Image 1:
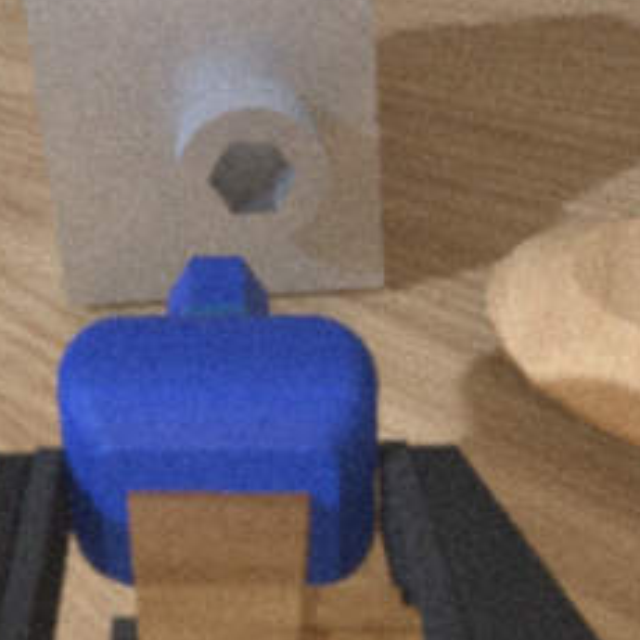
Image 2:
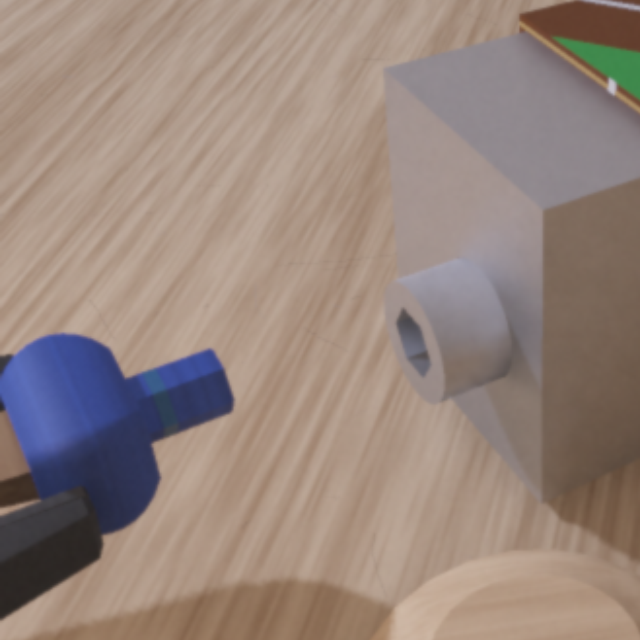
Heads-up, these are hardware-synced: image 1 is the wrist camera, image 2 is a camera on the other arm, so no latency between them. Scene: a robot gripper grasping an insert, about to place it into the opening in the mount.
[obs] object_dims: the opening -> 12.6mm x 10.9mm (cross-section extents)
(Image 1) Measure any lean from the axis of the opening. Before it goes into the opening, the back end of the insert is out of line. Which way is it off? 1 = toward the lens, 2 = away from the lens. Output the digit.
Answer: 2
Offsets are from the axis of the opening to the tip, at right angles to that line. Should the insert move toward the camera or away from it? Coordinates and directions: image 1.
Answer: away
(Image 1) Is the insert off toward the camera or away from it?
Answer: toward
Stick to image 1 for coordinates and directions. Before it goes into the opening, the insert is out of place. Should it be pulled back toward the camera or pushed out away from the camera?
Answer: Pushed out
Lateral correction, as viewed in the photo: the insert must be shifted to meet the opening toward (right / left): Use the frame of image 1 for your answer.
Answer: Right
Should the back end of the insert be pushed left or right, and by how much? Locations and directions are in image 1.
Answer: Right, 2°
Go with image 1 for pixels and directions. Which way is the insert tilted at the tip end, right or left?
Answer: Right
